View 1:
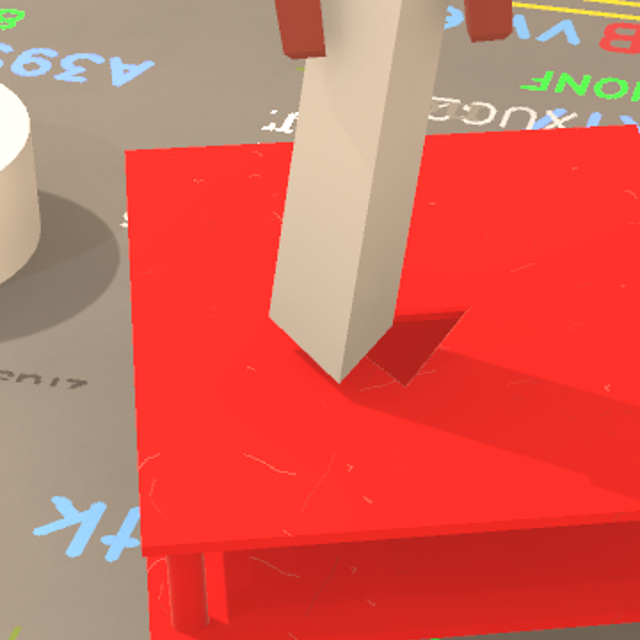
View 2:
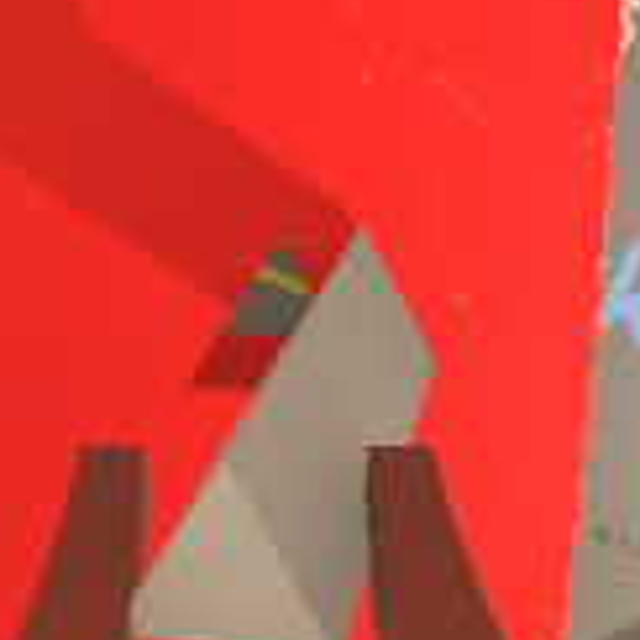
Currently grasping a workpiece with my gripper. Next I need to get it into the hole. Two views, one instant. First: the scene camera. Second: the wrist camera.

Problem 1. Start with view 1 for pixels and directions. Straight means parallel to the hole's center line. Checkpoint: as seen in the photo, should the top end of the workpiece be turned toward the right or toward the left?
left
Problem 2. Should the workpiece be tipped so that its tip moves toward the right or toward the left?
Its tip should move toward the right.
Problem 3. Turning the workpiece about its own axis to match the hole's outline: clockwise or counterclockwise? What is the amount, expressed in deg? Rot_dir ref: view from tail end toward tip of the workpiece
0°
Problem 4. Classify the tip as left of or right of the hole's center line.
left
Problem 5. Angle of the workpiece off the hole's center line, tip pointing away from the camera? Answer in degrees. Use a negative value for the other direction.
1
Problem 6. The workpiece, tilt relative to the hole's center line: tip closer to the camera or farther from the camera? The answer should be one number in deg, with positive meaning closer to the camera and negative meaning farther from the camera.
-1
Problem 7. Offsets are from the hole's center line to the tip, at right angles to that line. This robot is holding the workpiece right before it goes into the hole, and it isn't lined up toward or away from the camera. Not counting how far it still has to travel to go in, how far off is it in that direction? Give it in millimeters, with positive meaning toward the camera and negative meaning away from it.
+5 mm
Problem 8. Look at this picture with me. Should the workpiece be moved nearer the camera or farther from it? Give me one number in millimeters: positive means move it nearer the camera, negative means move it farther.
-5 mm
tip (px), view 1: (333, 341)
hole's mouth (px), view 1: (397, 335)
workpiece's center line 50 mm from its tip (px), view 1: (382, 37)
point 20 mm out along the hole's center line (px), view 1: (394, 218)
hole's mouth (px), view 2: (277, 340)
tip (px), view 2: (358, 312)
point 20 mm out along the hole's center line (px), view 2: (271, 404)
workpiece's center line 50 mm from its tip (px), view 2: (278, 475)
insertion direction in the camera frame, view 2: [0.05, -0.45, 0.89]
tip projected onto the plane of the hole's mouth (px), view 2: (358, 304)
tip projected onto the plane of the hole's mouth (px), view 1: (334, 358)
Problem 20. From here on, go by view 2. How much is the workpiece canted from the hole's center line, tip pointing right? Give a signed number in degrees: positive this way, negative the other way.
9
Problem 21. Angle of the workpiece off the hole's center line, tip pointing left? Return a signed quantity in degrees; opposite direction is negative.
-9
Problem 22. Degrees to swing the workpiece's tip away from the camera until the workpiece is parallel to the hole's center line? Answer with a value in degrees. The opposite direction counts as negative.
-2
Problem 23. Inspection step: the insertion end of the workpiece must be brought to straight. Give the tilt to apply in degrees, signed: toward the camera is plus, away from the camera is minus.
2°
